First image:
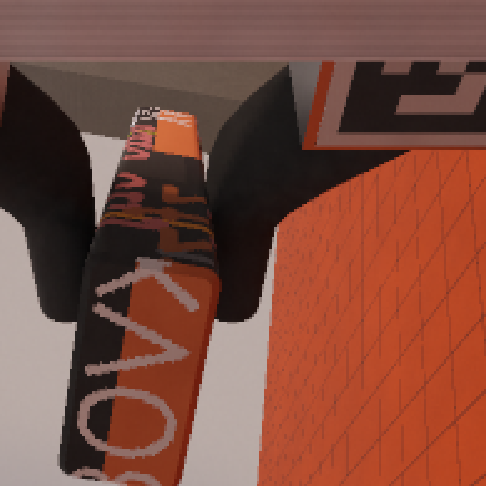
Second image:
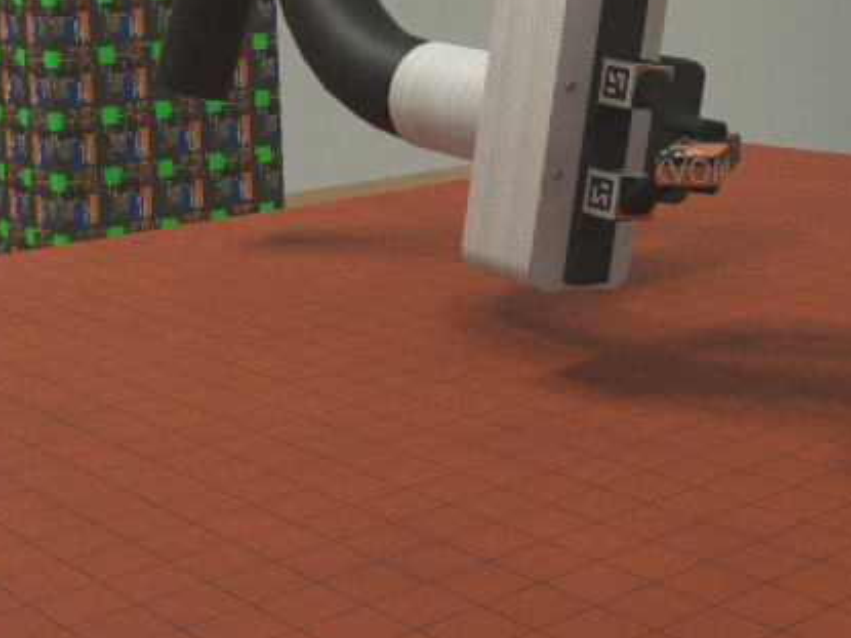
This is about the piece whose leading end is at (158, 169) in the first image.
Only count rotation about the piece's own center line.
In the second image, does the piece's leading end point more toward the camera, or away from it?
Toward
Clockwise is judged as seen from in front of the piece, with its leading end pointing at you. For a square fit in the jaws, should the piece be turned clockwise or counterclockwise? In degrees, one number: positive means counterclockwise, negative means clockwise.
-9
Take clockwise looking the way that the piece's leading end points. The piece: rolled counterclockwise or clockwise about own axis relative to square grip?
Clockwise
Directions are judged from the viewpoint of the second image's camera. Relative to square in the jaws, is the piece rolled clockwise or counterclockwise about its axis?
Counterclockwise
